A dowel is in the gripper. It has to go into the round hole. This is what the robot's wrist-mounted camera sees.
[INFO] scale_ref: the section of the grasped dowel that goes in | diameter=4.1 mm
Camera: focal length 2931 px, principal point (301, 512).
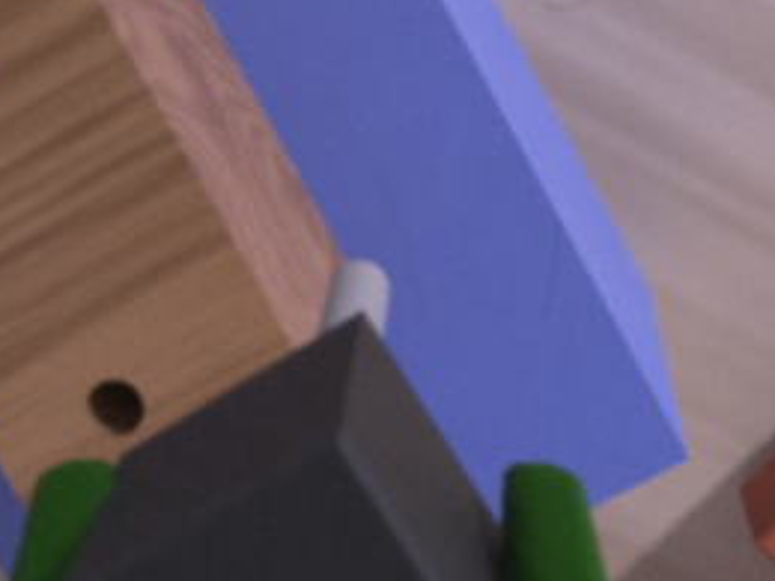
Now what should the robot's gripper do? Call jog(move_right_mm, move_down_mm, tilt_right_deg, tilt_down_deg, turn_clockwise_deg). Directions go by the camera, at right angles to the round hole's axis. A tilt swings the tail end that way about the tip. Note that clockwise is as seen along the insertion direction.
jog(-18.8, 11.6, -1, -3, 0)
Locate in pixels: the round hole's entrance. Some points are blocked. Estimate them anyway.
(114, 408)
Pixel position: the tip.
(359, 288)
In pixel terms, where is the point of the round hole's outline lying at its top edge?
(114, 379)
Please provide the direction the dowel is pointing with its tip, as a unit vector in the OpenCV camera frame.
[0.06, -0.30, 0.95]
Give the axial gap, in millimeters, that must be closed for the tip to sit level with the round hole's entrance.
Hard to tell from nearly end-on: roughly 9 to 32 mm. A look from the side would help.
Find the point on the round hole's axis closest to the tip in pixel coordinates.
(85, 452)
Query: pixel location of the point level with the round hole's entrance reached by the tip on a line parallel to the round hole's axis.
(370, 254)
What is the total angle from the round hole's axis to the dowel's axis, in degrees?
3
